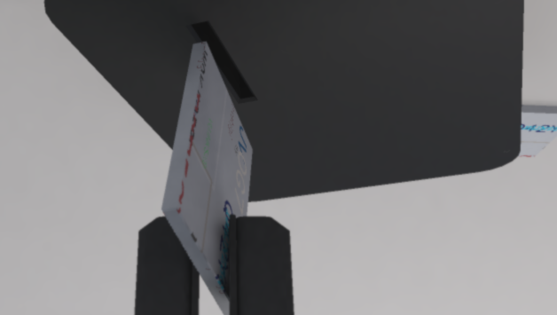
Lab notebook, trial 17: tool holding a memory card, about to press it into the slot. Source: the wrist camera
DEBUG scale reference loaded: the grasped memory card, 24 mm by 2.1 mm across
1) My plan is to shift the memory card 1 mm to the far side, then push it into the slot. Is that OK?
Not yet. Tilt the memory card's tail end 5.4° right and 17.5° to the far side, pivoting on its leading end. Then make that move, and guide it straight in.
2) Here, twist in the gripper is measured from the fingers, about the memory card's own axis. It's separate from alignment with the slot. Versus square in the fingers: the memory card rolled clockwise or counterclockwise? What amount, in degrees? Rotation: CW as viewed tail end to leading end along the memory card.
counterclockwise, 18.8°
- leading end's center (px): (224, 99)
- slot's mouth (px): (224, 66)
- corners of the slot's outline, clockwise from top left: (190, 26), (206, 23), (254, 99), (240, 101)
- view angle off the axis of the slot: 57.5°
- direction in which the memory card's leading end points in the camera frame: [0.10, -0.69, 0.72]
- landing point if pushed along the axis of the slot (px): (224, 64)
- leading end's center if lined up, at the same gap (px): (225, 101)
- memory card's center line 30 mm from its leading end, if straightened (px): (226, 284)
